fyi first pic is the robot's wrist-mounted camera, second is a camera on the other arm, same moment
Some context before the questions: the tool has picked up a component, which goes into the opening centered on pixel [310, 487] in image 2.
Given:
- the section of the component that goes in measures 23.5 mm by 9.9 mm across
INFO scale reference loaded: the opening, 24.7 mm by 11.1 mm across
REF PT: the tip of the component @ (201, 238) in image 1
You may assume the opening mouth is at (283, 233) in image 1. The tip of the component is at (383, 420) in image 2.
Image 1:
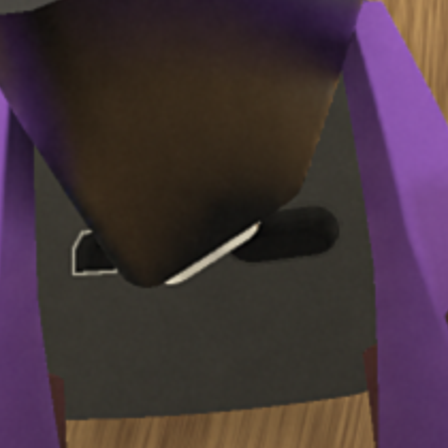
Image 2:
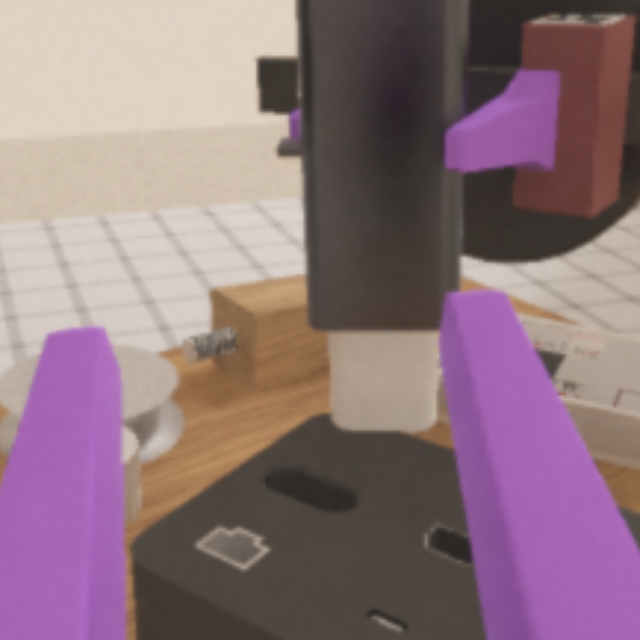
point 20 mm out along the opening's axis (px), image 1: (286, 208)
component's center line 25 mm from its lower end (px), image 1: (198, 196)
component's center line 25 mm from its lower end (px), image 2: (383, 317)
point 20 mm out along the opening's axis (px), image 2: (312, 414)
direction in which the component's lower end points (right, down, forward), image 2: [0.05, 0.91, 0.41]
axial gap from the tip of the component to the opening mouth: 21.9 mm
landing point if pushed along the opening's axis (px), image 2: (378, 502)
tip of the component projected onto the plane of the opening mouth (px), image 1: (209, 261)

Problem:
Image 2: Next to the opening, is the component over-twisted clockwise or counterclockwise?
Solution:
counterclockwise

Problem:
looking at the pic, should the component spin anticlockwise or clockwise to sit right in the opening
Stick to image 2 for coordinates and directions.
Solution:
clockwise

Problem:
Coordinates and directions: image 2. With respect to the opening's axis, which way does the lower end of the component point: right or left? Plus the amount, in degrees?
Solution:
4 deg right

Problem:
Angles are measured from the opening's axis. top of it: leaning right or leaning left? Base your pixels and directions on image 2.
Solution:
left

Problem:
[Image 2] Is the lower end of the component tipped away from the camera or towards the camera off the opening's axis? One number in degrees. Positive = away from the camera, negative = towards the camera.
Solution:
-1

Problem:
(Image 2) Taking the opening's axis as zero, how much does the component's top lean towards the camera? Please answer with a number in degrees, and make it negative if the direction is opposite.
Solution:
-1

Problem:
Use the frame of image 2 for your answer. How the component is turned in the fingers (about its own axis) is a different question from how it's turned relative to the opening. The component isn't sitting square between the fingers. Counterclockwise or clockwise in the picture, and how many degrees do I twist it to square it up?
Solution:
Clockwise, 29°

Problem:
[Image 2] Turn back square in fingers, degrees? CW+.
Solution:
+29°

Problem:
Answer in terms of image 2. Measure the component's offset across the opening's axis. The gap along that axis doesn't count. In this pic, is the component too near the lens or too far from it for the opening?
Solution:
Too near

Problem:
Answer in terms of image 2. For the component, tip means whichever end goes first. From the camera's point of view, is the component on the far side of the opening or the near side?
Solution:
The near side
